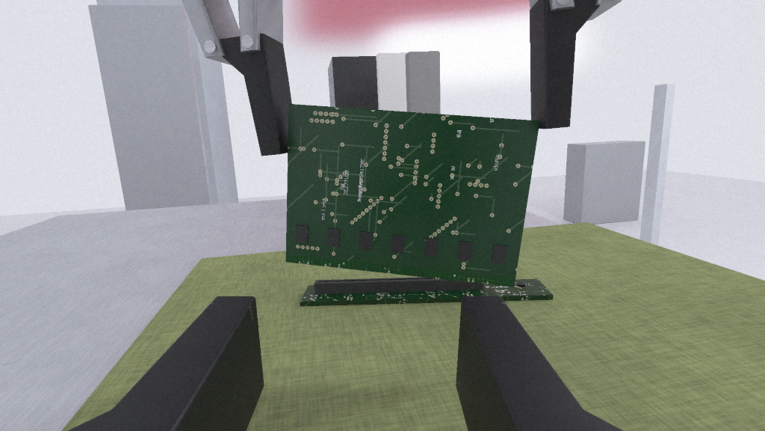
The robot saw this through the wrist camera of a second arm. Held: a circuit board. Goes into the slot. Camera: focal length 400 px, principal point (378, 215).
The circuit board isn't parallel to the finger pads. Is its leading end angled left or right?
Left

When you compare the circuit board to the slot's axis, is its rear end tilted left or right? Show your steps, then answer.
Leading end at (396, 273)
50 mm back along its center line: (406, 158)
If it were straight, that would be at (392, 157)
The difference has a component of 14.2 px right
At about 2.46 px/mm, that's 14.2 / 2.46 = 5.8 mm
Its rear end leans asin(5.8 / 50) = 7° that way, so its leading end points left
Final answer: Right

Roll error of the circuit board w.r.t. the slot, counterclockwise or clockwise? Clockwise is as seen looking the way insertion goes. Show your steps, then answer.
Across its leading end, its midline runs from (292, 262) to (507, 286)
Matched to the slot, that would run from (289, 265) to (505, 282)
So it's rolled about 5° clockwise
Final answer: Clockwise

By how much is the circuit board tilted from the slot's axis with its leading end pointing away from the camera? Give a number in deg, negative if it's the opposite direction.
0

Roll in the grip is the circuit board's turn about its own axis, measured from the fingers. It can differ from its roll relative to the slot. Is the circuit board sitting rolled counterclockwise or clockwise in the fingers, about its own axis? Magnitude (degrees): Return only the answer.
0 deg

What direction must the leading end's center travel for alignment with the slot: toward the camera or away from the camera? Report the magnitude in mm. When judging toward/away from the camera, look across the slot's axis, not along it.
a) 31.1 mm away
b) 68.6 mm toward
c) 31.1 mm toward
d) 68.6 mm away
d

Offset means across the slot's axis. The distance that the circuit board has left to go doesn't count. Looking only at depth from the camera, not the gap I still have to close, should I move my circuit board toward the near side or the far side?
Toward the far side.

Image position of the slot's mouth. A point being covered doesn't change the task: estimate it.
(397, 279)

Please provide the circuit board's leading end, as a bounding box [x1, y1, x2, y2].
[291, 261, 507, 286]

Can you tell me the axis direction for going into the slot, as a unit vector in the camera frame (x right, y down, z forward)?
[0.05, 0.98, 0.21]

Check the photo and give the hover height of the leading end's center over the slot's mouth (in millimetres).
29.6 mm

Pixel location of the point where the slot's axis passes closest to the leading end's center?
(395, 232)

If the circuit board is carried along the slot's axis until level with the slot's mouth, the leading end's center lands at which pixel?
(399, 336)
